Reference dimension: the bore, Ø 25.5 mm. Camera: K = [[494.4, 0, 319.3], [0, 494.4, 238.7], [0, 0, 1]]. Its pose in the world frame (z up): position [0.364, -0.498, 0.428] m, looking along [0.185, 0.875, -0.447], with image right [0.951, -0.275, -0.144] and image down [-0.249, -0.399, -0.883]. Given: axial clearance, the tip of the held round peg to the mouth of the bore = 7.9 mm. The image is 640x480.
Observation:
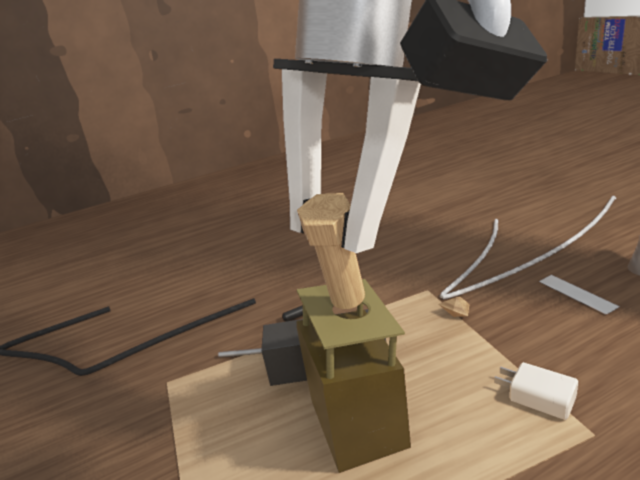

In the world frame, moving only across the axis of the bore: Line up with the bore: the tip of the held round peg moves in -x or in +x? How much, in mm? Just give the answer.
+x, 1.4 mm

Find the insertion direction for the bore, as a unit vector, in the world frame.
[-0.14, 0.00, -0.99]

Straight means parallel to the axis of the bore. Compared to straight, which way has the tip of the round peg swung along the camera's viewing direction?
Away from the camera

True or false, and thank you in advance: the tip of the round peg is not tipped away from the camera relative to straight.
False

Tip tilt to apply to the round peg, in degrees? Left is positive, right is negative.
+11°

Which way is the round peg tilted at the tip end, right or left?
Right

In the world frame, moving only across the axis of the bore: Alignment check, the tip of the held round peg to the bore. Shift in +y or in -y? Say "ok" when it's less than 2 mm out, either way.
ok

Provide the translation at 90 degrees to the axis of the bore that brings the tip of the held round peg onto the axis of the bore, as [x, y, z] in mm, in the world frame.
[1.4, -1.1, -0.2]

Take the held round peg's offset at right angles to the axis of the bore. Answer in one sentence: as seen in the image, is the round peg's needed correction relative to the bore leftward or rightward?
Its needed correction is rightward.

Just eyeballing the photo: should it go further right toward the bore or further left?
It should go further right.
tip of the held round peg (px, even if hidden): (348, 297)
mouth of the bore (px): (350, 307)
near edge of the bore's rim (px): (350, 318)
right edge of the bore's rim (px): (368, 308)
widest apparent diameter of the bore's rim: 36 px
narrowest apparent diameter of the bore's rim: 20 px
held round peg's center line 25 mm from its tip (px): (341, 272)
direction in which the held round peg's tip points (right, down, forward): [0.22, 0.75, 0.63]
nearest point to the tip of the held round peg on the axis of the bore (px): (350, 298)
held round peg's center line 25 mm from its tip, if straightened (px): (348, 266)
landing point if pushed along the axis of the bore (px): (347, 307)
